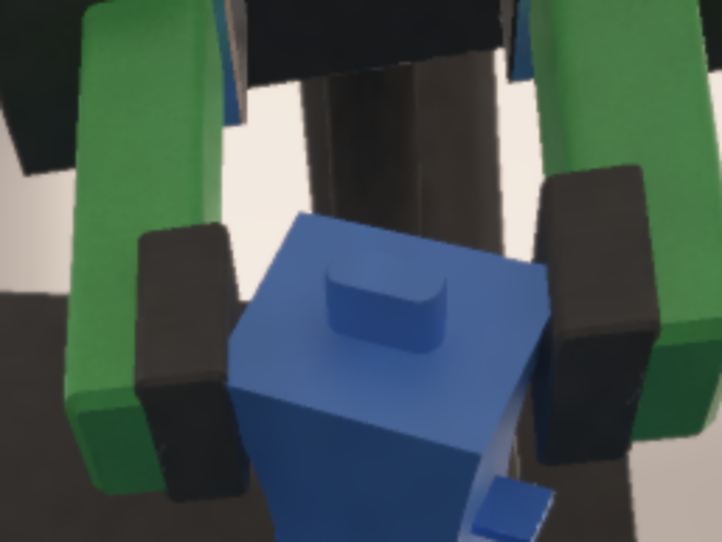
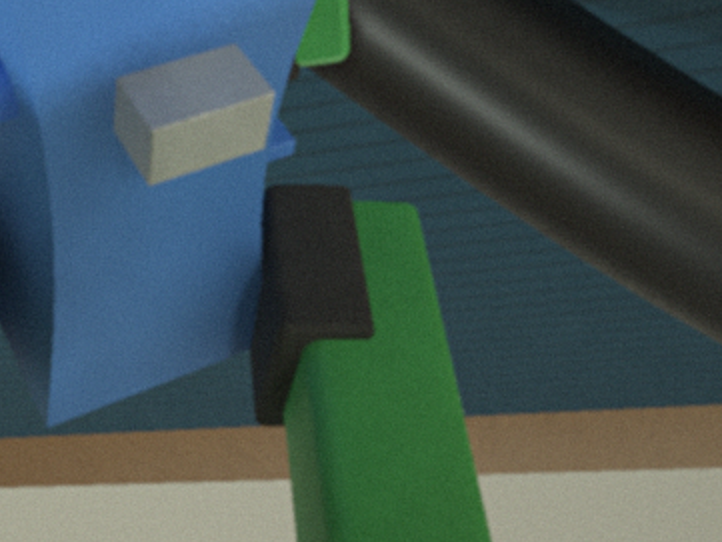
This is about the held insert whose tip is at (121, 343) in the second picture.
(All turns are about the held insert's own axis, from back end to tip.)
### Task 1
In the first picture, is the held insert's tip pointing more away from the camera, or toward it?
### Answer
Toward
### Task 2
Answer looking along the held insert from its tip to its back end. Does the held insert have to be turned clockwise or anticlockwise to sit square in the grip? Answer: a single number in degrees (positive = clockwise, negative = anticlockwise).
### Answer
-25
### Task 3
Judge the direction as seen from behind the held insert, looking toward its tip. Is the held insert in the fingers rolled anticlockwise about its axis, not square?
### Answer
Yes
